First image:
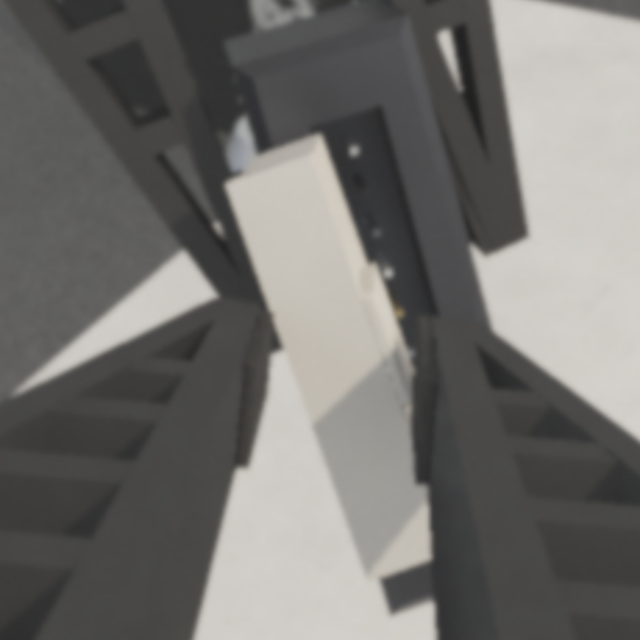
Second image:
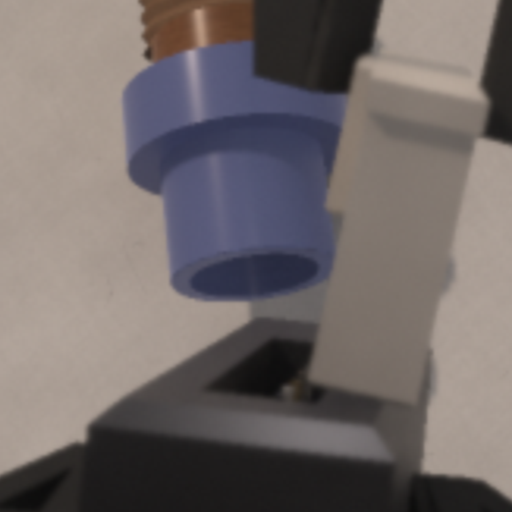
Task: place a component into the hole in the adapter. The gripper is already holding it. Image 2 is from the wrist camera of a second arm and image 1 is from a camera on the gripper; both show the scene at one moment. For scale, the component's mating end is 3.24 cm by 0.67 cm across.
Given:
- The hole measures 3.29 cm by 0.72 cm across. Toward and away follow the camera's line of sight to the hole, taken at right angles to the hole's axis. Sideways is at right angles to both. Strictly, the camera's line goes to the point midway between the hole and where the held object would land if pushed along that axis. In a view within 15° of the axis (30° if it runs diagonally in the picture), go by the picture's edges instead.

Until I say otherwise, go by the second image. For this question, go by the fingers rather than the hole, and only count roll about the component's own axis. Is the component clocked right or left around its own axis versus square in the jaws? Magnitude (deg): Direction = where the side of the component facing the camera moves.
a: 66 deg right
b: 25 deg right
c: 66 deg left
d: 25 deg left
b

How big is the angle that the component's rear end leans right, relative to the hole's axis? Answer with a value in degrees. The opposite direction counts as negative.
7

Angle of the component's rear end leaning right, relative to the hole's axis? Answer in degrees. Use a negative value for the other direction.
7

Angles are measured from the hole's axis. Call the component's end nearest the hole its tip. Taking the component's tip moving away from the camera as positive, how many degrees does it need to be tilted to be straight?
-7°

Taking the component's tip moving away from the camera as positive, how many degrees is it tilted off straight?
7°

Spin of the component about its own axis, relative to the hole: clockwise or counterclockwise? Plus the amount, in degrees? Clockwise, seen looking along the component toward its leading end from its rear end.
Counterclockwise, 4 deg

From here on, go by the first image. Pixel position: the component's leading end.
(344, 308)

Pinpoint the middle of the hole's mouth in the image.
(390, 278)

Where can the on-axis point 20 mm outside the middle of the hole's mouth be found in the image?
(430, 351)

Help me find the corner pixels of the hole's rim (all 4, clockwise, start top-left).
(309, 127), (382, 105), (469, 424), (399, 447)

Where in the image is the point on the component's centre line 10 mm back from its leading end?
(341, 337)

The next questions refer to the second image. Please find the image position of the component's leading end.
(367, 336)

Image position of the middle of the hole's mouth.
(291, 366)

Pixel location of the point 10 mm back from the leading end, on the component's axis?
(398, 198)

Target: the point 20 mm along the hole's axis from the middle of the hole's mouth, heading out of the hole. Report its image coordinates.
(318, 83)

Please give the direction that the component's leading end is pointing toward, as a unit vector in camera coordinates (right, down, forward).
[-0.21, 0.98, 0.05]

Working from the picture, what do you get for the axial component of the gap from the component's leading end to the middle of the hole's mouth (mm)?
2.6 mm

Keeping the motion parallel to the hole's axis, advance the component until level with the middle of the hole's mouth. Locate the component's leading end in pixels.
(363, 373)

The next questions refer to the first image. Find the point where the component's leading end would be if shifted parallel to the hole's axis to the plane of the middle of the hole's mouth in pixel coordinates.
(341, 299)

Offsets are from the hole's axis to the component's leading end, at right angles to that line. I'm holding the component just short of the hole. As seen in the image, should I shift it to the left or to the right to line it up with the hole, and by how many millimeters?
To the right, 5.1 mm

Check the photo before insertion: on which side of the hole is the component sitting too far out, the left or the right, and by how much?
The left, 5.1 mm
